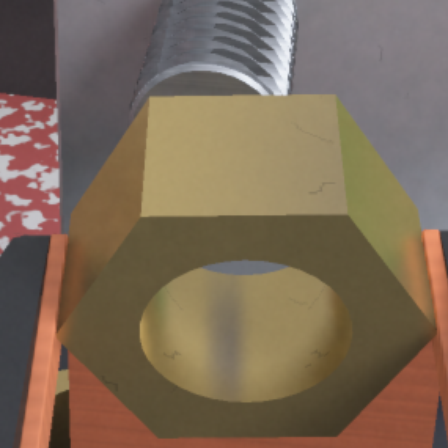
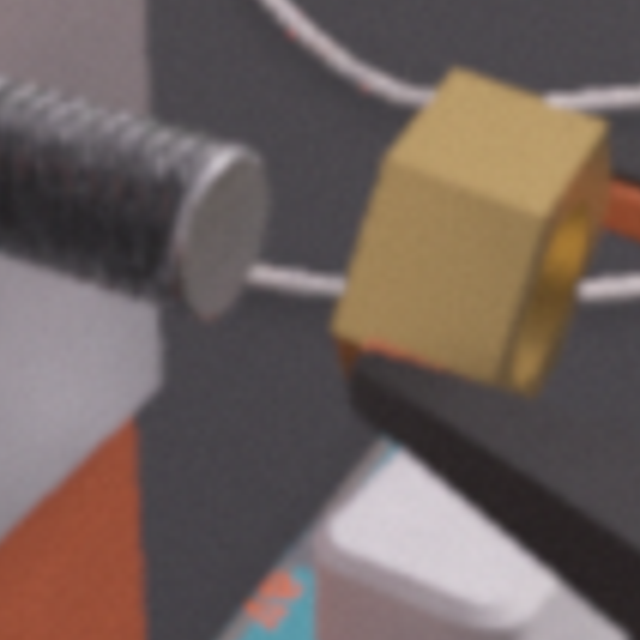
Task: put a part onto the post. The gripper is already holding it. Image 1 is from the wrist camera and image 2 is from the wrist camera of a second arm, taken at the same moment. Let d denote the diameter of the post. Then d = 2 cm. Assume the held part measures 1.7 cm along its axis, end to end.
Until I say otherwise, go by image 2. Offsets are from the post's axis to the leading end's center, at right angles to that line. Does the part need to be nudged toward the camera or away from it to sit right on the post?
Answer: Toward it
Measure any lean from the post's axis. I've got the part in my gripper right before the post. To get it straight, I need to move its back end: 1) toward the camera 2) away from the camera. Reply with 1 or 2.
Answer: 1
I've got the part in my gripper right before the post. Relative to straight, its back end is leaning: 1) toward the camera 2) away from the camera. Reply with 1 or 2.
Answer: 2
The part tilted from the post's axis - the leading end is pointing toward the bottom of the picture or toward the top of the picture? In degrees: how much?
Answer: up, 4 deg
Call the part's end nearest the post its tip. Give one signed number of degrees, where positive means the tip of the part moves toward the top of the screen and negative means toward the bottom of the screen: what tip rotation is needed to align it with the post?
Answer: -4
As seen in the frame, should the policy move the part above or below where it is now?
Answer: Below
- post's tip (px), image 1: (205, 136)
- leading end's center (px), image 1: (244, 208)
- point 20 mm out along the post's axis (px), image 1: (186, 235)
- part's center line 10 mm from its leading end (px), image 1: (245, 279)
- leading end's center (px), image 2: (400, 233)
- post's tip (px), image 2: (226, 235)
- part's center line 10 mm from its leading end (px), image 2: (489, 267)
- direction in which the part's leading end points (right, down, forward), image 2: [-0.85, -0.29, 0.43]
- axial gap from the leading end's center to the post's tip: 18.0 mm
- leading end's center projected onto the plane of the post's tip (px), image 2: (253, 189)
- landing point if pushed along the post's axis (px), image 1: (256, 120)
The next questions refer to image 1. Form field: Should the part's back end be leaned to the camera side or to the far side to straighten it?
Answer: The back end should be leaned 9° to the camera side.
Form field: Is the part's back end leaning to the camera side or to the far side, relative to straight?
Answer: The back end leans 9° to the far side.
